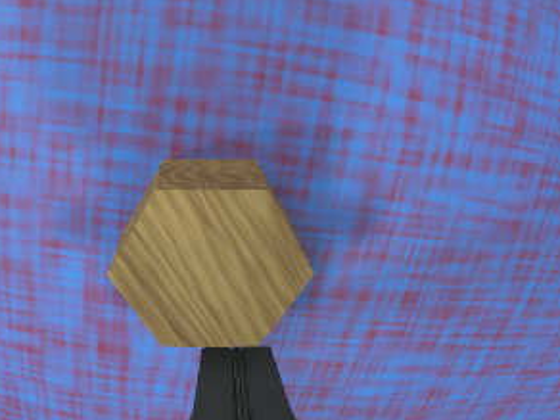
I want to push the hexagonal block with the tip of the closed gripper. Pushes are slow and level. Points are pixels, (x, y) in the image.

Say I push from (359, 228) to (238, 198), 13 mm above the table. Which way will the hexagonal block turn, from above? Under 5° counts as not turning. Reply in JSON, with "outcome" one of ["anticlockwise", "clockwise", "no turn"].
{"outcome": "anticlockwise"}
